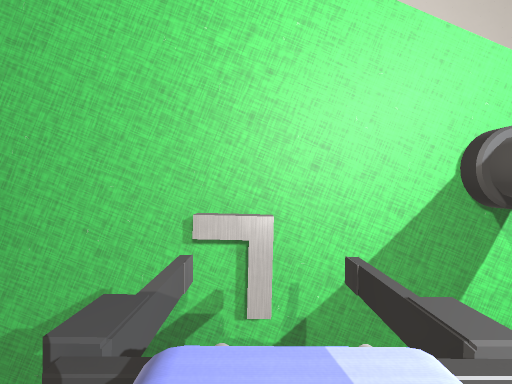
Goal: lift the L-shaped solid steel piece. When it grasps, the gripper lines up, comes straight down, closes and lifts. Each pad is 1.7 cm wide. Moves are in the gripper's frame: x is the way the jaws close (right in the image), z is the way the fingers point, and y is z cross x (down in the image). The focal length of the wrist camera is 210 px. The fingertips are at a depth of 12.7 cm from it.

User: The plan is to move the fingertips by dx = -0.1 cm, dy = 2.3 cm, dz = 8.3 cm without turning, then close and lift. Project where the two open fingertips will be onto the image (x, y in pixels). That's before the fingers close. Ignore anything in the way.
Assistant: (216, 258) and (307, 259)

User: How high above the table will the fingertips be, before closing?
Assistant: 2.9 cm

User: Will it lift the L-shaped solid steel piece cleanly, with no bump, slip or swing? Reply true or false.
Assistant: false
